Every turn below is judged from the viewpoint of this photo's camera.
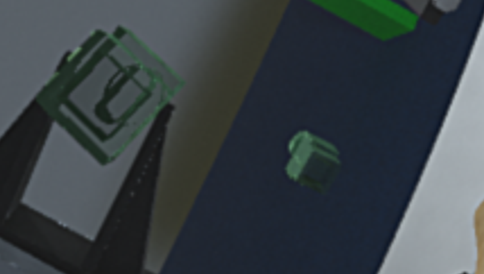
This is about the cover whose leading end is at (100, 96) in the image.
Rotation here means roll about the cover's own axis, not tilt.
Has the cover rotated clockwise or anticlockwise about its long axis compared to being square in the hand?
Clockwise
